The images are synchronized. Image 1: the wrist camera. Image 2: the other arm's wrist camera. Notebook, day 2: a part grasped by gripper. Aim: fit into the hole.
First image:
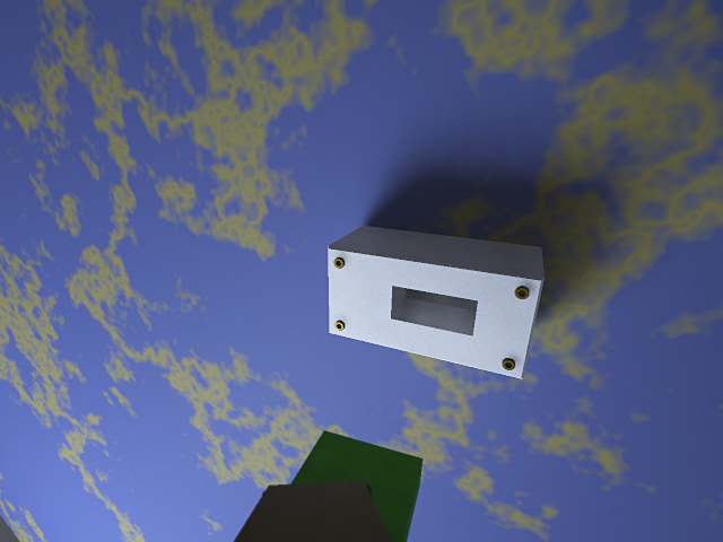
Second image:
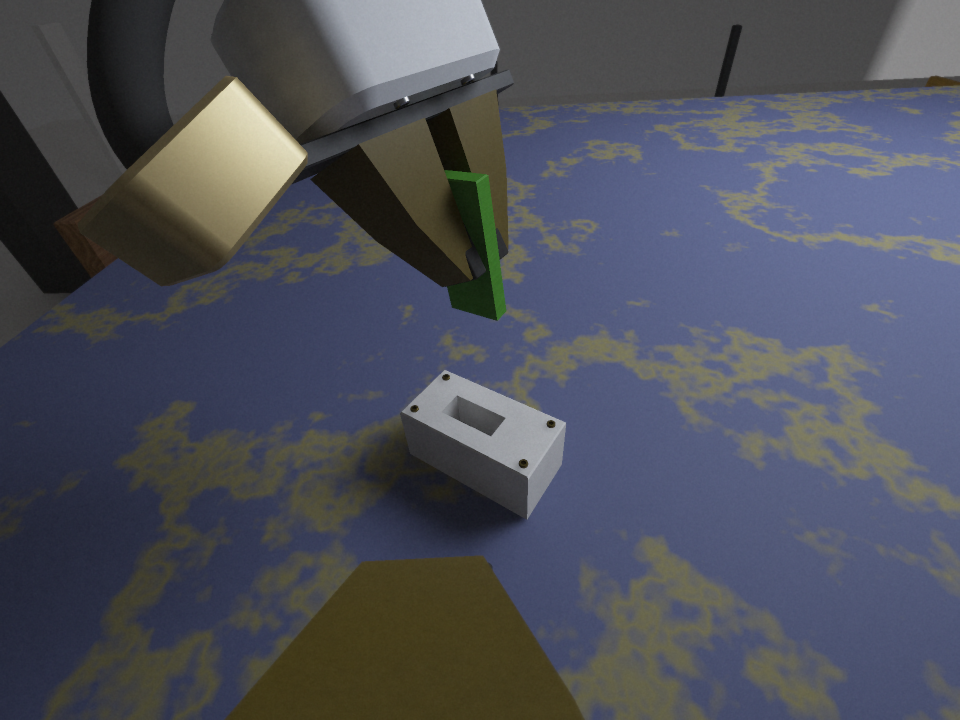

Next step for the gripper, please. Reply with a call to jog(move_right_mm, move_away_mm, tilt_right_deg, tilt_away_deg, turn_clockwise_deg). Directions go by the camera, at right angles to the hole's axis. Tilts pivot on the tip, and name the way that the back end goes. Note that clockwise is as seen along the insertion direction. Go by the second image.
jog(-6.6, -8.5, 5, 1, 0)
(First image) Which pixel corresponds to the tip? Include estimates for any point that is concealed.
(371, 454)
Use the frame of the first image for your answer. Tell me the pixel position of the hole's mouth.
(431, 310)
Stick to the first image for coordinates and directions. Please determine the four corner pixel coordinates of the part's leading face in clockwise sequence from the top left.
(327, 431), (420, 458), (418, 479), (326, 452)
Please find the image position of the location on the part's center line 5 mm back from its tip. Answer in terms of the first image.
(364, 471)
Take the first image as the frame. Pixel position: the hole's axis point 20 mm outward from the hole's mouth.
(417, 337)
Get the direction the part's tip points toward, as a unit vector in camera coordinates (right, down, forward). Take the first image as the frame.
[0.33, -0.28, 0.90]
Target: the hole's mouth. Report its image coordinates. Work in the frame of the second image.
(473, 414)
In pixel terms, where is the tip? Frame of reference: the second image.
(478, 310)
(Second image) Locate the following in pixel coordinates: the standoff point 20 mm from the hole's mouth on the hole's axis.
(470, 386)
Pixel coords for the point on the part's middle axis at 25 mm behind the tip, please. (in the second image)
(469, 259)
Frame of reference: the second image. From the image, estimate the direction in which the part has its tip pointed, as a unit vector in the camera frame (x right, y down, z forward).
[0.15, 0.73, 0.66]
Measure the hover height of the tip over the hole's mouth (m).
0.0577 m
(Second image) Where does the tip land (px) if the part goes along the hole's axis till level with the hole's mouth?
(485, 401)
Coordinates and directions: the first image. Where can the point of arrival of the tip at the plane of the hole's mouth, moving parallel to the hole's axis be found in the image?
(429, 336)
